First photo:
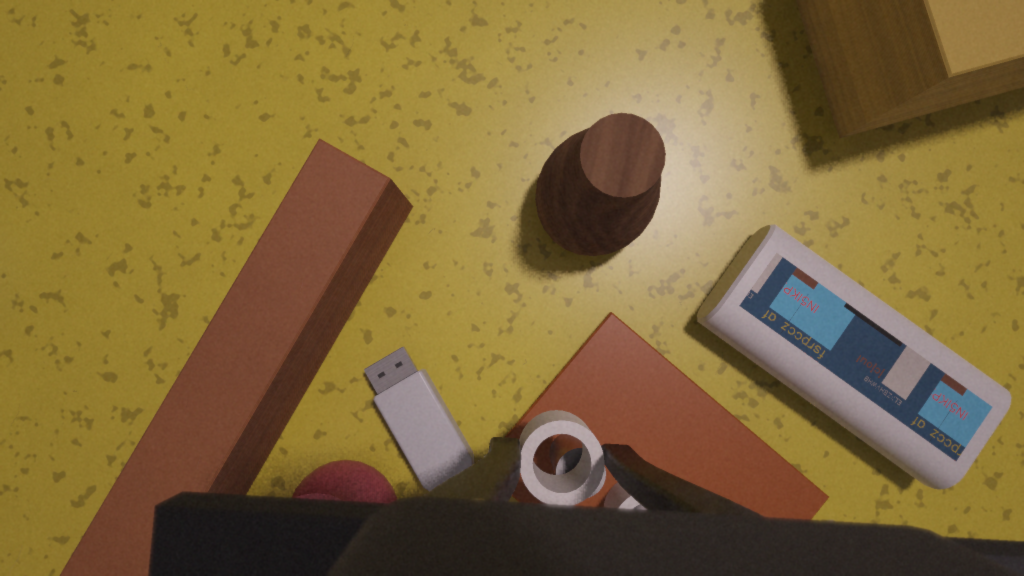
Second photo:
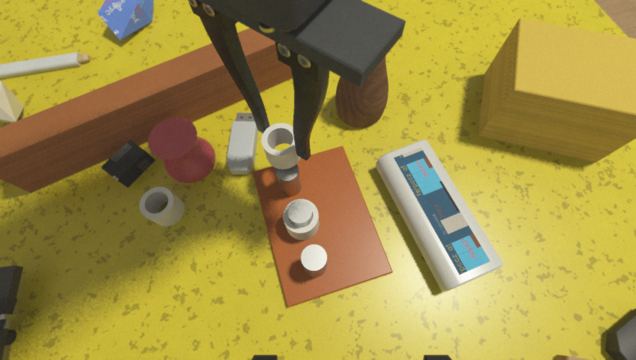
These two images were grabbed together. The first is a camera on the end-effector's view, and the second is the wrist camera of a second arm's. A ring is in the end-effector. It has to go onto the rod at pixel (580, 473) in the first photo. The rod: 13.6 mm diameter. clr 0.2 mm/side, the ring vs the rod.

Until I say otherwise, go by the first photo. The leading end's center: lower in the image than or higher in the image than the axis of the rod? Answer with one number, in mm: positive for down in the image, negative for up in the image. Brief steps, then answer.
Leading end at (556, 448), rod at (580, 473)
Gap along the axis ≈ 2.0 mm
Pushed straight on, it lands at (555, 446)
Its miss has a component of 26.6 px up in the image
Scale that way ≈ 3.74 px/mm
Offset = 26.6 / 3.74 = 7.1 mm
=> -7.1

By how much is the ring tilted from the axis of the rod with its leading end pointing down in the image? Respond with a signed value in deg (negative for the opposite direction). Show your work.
Leading end at (556, 448)
10 mm back along its center line: (559, 456)
If it were straight, that would be at (559, 456)
The difference has a component of 0.2 px down in the image
At about 4.03 px/mm, that's 0.2 / 4.03 = 0.0 mm
Its tail end leans asin(0.0 / 10) = 0° that way
=> 0
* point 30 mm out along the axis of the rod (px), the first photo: (597, 506)
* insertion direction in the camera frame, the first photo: [-0.01, 0.06, 1.00]
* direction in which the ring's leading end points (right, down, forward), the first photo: [-0.01, 0.05, 1.00]
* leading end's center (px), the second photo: (283, 153)
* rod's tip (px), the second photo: (287, 170)
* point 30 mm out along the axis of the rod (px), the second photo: (280, 144)
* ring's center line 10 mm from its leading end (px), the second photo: (281, 145)
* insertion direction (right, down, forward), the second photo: [0.02, 0.40, 0.92]
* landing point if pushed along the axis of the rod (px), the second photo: (284, 155)

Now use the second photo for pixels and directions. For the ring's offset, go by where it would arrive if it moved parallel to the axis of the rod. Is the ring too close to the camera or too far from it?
Too far

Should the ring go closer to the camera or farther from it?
Closer
